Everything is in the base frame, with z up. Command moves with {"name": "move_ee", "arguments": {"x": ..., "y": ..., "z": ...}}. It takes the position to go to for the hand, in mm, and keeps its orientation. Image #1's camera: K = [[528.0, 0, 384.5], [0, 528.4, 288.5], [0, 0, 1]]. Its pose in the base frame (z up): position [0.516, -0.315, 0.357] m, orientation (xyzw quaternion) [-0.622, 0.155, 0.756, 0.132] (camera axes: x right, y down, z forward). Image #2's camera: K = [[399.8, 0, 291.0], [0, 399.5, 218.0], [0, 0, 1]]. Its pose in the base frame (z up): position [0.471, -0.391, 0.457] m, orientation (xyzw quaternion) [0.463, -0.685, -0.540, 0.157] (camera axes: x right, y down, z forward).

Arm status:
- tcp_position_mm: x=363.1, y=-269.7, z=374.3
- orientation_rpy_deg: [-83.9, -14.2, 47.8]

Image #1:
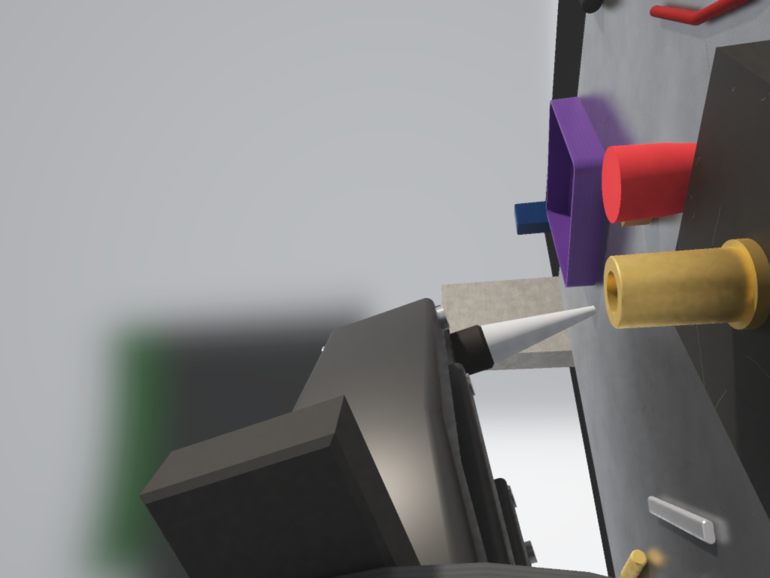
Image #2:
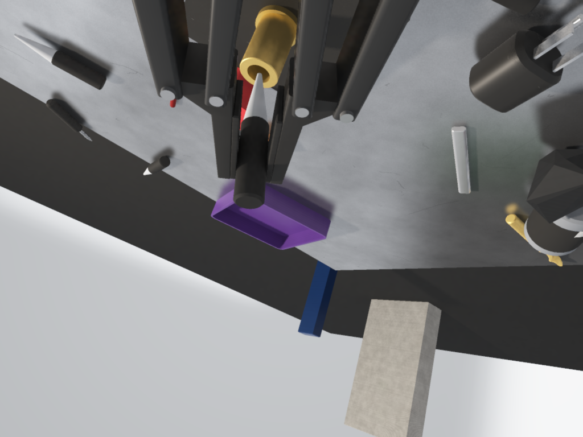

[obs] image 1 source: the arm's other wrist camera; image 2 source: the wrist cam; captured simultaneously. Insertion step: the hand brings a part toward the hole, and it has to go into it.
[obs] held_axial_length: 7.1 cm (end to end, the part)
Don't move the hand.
{"name": "move_ee", "arguments": {"x": 363.1, "y": -269.7, "z": 374.3}}
